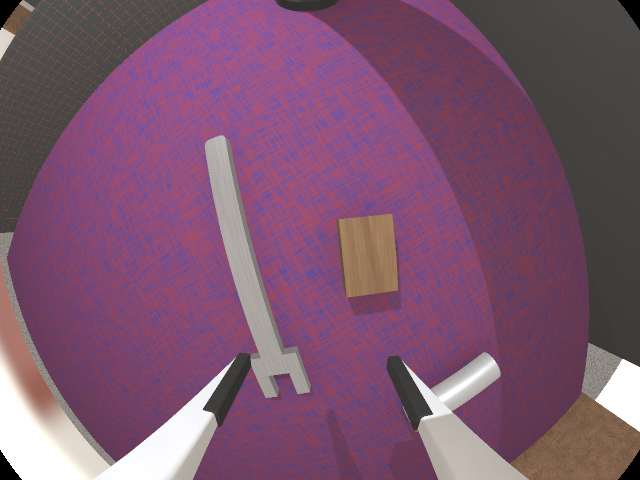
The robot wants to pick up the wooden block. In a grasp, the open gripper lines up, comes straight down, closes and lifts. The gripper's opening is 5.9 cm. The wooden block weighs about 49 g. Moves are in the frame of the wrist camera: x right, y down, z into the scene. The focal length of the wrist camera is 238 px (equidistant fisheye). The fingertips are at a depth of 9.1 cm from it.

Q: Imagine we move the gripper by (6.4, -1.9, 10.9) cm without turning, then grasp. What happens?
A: A finger hits the wooden block on the way in.
